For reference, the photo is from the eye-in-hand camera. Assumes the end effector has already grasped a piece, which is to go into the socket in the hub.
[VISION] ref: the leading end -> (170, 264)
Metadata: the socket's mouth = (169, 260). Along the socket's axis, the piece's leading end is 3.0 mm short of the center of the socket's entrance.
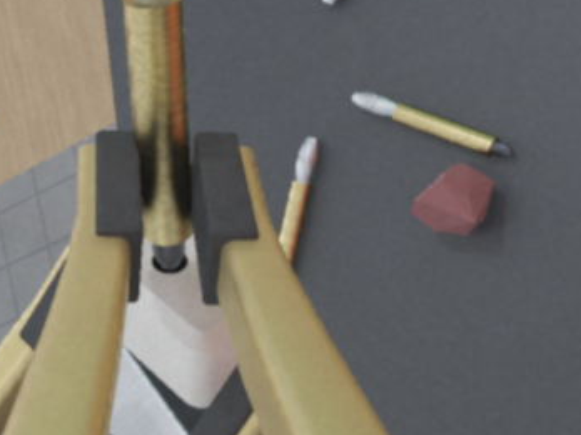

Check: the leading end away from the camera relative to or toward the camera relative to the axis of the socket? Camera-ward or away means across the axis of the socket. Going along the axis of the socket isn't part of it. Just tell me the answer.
Toward

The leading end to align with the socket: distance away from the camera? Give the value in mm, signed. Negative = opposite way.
3.8
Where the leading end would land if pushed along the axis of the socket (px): (170, 277)
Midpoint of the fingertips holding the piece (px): (163, 166)

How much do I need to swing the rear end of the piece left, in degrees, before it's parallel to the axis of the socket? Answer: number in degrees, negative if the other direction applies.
-2

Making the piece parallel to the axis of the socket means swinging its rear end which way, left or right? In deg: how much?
2° right
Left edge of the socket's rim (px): (150, 260)
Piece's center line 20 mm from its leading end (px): (162, 156)
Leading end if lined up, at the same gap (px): (169, 247)
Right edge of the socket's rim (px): (188, 260)

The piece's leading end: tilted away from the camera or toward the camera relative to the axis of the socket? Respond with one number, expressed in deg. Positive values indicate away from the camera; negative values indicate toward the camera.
-9

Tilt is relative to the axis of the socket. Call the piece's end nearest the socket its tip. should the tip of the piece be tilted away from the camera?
yes
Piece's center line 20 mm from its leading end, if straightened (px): (168, 168)
